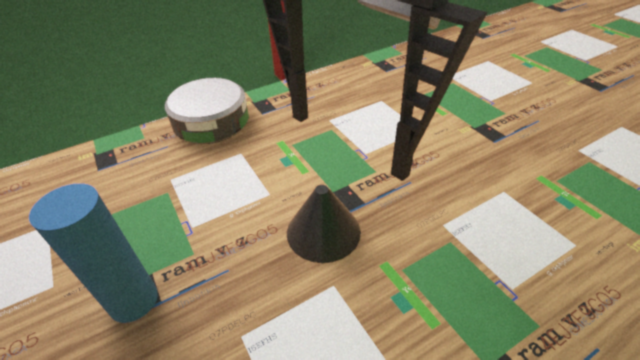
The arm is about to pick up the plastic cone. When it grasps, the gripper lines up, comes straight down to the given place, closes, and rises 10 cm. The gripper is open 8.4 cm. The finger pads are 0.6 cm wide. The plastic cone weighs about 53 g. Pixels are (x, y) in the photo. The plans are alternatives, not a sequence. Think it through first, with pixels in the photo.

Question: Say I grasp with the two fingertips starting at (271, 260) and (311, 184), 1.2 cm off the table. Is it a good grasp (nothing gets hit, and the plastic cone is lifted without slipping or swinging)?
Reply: Way in: clear.
The fingers overlap it by 0.6 cm from their tips.
They only catch its edge, so the first finger pushes it aside.
Answer: No.

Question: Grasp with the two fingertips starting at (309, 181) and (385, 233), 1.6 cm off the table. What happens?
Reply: Way in: clear.
The fingers overlap it by 0.5 cm from their tips.
They only catch its edge, so the first finger pushes it aside.
Answer: A finger catches its edge, and pushes it aside.
